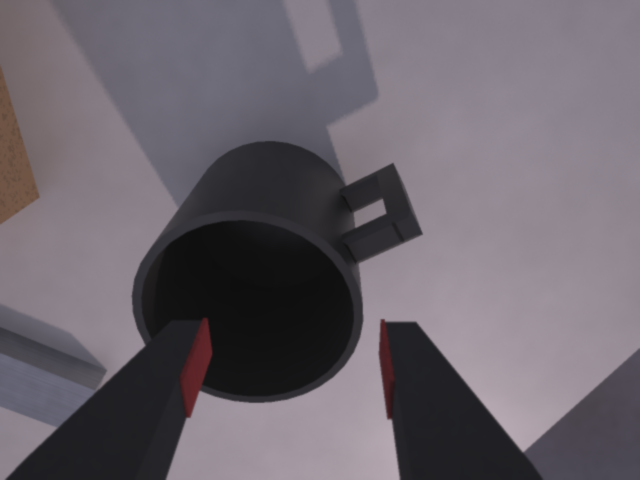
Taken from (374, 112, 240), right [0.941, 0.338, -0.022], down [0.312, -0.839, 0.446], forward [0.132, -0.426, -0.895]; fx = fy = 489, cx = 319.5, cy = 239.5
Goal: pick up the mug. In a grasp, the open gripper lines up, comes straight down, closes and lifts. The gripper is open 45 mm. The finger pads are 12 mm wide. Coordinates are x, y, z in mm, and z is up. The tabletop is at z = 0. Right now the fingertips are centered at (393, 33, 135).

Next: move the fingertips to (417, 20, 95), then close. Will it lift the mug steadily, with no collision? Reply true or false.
false

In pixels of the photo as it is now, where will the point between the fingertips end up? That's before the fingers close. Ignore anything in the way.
(353, 314)
